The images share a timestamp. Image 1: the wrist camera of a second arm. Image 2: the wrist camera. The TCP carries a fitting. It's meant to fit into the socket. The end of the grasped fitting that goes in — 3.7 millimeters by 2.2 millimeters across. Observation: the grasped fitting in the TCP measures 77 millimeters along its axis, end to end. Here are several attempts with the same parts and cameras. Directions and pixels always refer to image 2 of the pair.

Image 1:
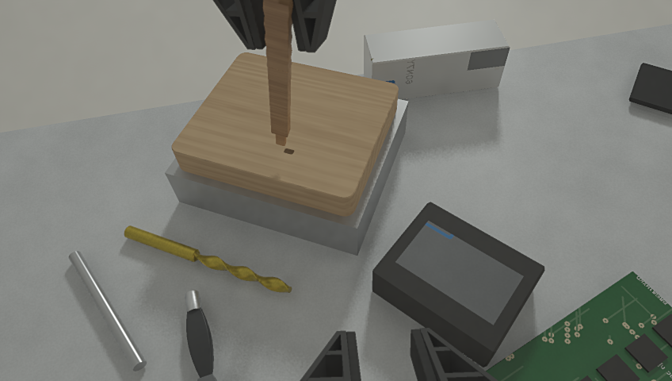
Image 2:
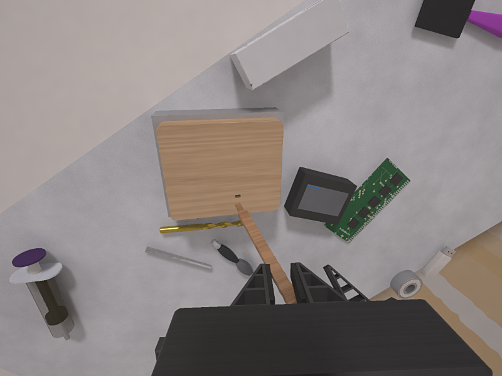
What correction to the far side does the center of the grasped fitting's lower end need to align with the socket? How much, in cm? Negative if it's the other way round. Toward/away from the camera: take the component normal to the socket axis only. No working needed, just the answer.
-0.19

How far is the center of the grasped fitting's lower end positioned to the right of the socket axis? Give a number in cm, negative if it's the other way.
-0.19

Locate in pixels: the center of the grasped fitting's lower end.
(237, 204)

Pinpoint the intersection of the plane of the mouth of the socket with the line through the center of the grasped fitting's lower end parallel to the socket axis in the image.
(236, 199)

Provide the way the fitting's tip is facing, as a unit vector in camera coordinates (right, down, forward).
[-0.40, -0.57, 0.72]

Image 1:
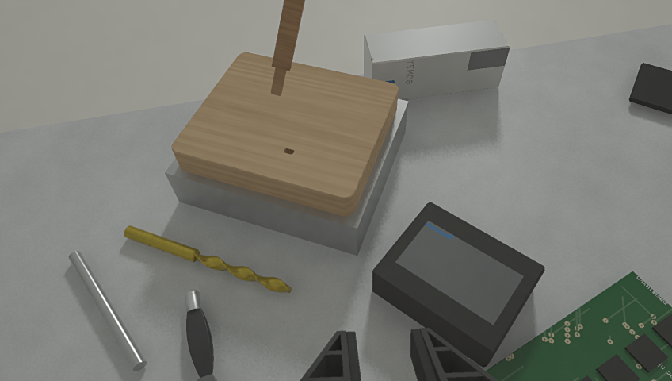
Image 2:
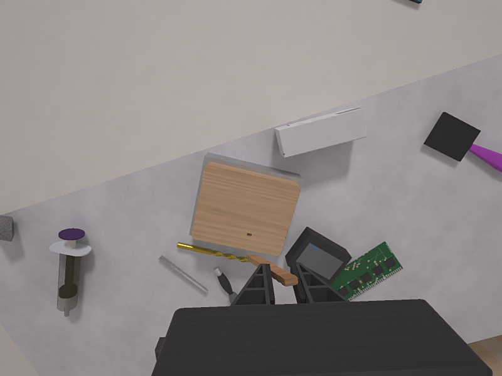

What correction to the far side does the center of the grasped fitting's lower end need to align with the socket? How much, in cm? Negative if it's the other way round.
-0.12

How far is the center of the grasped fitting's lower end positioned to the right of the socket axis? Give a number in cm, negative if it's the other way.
-0.07

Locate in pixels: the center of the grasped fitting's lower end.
(248, 255)

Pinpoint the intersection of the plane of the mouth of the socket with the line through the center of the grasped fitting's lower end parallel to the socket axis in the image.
(248, 236)

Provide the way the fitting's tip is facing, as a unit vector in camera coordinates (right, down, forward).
[-0.27, 0.09, 0.96]

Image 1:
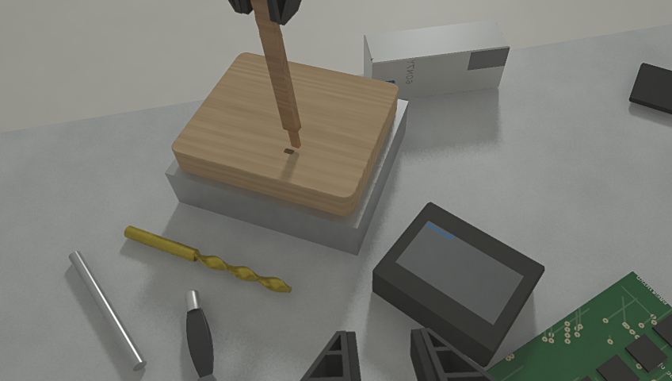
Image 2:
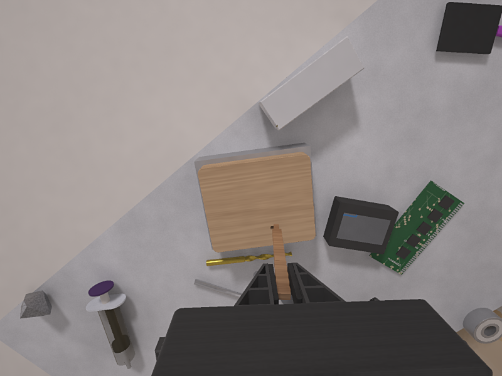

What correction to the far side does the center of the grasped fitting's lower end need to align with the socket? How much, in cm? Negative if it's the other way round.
0.20

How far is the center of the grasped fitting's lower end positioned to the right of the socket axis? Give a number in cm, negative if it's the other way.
0.26

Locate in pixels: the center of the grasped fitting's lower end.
(276, 225)

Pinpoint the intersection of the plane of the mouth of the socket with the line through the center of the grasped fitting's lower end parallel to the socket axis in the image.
(275, 224)

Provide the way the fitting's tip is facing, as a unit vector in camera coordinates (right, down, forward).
[0.03, -0.29, 0.96]
